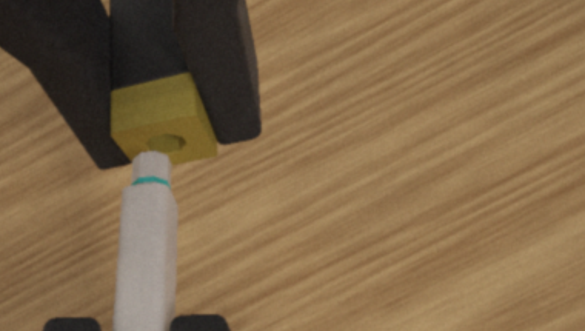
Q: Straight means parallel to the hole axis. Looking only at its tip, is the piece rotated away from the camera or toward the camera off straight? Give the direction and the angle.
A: Away from the camera, 4°
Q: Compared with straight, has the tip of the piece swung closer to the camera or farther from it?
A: farther
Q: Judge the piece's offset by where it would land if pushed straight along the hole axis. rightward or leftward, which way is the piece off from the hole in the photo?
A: leftward
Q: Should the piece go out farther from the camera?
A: Yes
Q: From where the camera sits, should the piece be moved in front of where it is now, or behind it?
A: behind
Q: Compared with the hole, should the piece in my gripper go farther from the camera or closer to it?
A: It should go farther from the camera.
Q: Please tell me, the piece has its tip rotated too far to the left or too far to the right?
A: Too far to the right.
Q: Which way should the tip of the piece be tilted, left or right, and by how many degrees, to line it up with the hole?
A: Left, 4 degrees
